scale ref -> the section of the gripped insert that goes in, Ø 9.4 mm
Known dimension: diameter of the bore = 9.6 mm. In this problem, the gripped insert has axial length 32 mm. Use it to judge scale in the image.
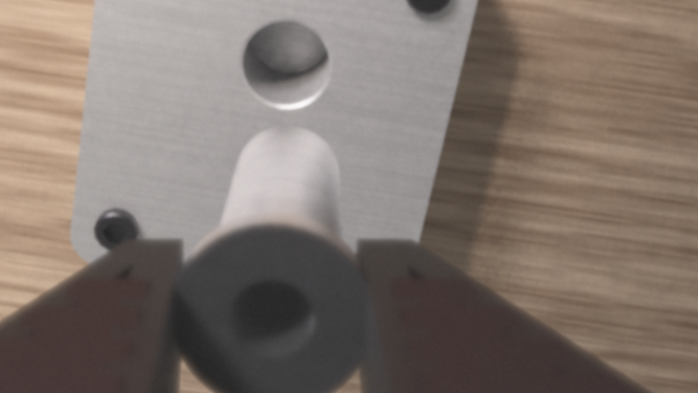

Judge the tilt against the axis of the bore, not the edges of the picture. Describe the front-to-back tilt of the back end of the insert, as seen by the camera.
Leaning toward the camera
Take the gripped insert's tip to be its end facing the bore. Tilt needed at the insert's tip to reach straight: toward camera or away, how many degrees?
Toward, 7°
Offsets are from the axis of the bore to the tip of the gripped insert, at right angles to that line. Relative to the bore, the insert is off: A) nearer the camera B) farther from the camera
B
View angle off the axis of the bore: 17°
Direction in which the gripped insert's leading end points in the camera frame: [0.05, -0.26, 0.96]
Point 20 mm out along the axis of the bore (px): (275, 128)
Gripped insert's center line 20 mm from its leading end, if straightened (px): (274, 282)
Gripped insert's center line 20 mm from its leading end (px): (279, 252)
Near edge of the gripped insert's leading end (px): (294, 126)
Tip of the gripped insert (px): (287, 176)
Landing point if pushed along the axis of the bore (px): (297, 91)
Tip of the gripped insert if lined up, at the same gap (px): (272, 143)
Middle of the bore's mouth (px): (285, 64)
